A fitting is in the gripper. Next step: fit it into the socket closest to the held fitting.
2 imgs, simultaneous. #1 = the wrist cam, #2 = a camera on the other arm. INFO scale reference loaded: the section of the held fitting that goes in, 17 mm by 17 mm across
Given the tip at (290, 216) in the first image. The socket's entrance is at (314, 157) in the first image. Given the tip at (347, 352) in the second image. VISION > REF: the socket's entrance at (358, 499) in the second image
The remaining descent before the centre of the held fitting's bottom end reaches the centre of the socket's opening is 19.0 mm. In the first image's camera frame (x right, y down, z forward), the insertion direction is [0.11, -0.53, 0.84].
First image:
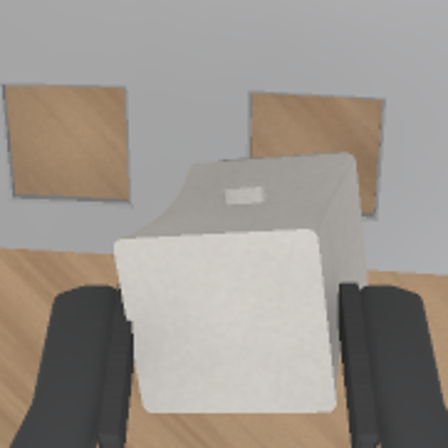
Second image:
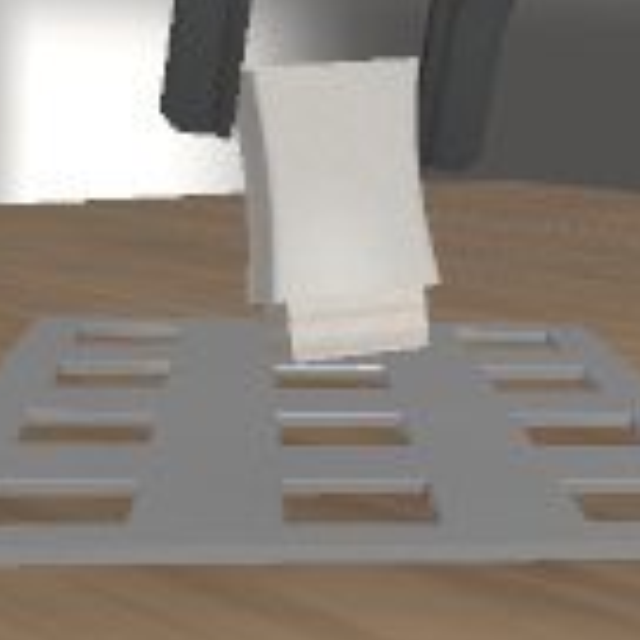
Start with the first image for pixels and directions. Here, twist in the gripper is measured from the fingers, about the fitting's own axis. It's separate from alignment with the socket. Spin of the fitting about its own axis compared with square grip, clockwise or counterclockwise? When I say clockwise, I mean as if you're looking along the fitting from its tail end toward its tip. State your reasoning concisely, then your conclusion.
Across its tip, its midline runs from (231, 219) to (350, 213)
Square in the fingers, that would run from (231, 211) to (351, 221)
So it's rolled about 8° counterclockwise
So: counterclockwise

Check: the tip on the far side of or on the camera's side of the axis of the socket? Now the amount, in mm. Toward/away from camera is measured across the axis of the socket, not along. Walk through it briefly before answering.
The first image: tip at (290, 216), socket at (314, 157)
The second image: tip at (347, 352), socket at (358, 499)
Let g be the gap along the axis, d the offset away from the first image's camera, and s the offset to the right in the first image
s ≈ -2.2 mm
In the first image it looks 8.0 mm out along the axis: 0.41 g + 0.91 d + 0.02 s = 8.0
In the second image it looks 18.1 mm out along the axis: 0.96 g - 0.28 d = 18.1
Solving: g = 18.9 mm, d = 0.3 mm
So: far side, 0.3 mm

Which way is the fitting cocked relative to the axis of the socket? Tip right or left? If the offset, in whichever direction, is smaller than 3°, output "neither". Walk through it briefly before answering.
Tip at (290, 216)
30 mm back along its center line: (237, 306)
If it were straight, that would be at (271, 343)
The difference has a component of 38.2 px left
At about 9.32 px/mm, that's 38.2 / 9.32 = 4.1 mm
Its tail end leans asin(4.1 / 30) = 8° that way, so its tip points right
So: right

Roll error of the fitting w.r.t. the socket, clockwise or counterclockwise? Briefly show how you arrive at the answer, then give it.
Across its tip, its midline runs from (231, 219) to (350, 213)
Matched to the socket, that would run from (231, 209) to (351, 223)
So it's rolled about 10° counterclockwise
So: counterclockwise

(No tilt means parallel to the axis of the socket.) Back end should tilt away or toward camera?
away

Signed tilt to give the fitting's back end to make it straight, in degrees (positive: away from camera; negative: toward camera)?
+7°
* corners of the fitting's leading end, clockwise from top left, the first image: (223, 161), (344, 153), (356, 271), (239, 275)
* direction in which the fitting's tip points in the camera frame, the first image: [0.23, -0.40, 0.89]
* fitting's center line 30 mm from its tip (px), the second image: (324, 115)
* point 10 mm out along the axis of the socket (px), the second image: (361, 422)
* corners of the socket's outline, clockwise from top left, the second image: (282, 479), (424, 479), (441, 521), (285, 522)
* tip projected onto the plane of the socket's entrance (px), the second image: (341, 500)
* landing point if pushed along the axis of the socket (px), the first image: (299, 158)

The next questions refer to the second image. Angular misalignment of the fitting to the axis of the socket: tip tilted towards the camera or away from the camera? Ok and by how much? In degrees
towards, 7°

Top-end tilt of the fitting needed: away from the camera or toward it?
The top end needs tilting 7° toward the camera.
